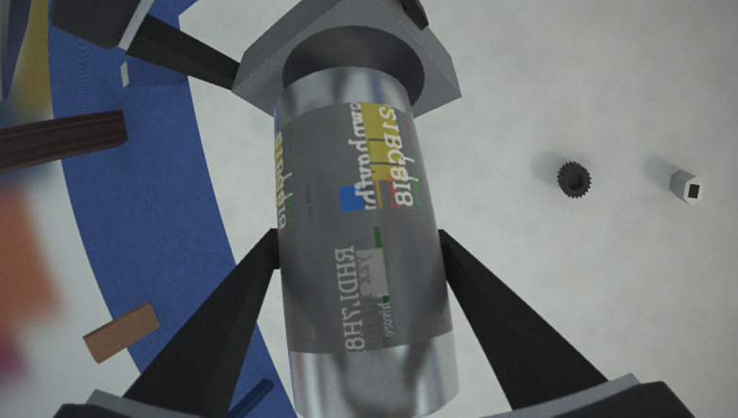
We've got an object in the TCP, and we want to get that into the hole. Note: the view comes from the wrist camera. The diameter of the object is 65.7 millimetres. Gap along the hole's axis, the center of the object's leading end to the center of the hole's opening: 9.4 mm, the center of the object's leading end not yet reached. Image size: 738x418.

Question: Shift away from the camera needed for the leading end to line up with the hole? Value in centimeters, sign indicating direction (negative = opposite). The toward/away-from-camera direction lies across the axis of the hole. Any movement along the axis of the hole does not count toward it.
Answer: -0.75

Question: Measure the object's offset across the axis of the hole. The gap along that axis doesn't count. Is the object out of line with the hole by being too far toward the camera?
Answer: No

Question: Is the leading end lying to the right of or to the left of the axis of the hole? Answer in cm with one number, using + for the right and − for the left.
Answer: -0.56

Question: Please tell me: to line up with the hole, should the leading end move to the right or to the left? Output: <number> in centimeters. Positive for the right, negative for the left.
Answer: 0.56

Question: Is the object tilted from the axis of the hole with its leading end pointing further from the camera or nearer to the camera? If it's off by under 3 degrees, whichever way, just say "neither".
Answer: nearer

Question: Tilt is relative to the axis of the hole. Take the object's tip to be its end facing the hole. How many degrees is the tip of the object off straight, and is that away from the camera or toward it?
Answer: 7.3°, toward the camera

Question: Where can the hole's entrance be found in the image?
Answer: (353, 83)

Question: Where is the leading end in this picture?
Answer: (341, 108)

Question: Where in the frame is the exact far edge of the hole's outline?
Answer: (351, 127)

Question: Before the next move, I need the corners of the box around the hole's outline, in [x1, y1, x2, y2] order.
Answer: [282, 25, 424, 127]

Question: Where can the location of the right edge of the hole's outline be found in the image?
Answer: (423, 87)

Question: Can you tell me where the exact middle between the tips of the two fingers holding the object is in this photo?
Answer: (357, 241)

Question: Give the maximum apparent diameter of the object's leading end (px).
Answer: 126 px

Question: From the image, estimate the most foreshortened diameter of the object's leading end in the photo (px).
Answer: 71 px

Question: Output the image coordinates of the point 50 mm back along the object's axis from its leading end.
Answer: (354, 205)

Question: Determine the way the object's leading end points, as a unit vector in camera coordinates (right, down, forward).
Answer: [-0.11, -0.93, 0.34]

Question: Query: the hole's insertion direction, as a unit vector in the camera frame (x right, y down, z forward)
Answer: [0.02, -0.89, 0.46]

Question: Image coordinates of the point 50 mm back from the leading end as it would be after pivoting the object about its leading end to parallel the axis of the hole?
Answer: (338, 200)
